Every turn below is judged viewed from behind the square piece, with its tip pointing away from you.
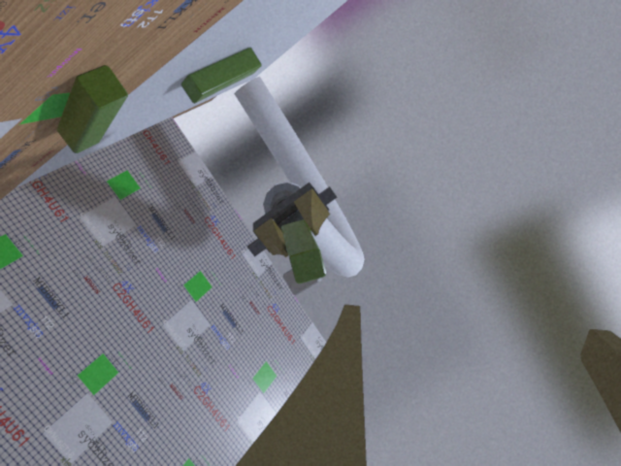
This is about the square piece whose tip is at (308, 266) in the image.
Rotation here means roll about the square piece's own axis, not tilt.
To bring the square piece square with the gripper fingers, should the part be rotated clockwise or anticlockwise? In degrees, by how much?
clockwise, 21 degrees
